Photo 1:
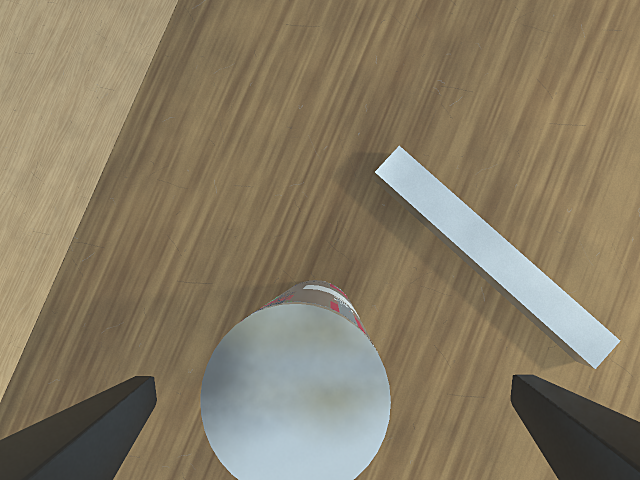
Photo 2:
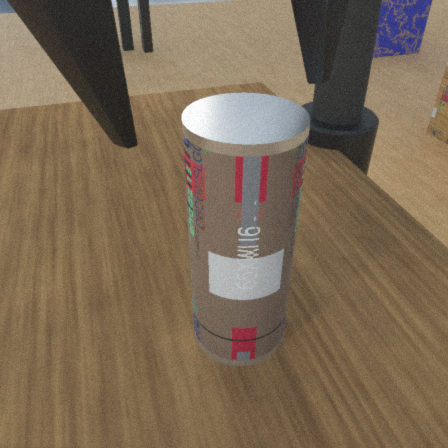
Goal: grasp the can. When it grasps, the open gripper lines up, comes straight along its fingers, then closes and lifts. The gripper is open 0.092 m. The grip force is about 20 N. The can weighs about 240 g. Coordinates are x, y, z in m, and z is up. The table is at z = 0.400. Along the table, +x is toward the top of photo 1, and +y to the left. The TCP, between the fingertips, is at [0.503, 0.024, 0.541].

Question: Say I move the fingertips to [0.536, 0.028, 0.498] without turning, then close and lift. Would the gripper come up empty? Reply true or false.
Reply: true

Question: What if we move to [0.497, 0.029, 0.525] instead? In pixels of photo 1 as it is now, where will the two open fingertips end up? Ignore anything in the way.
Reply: [164, 390] and [469, 389]
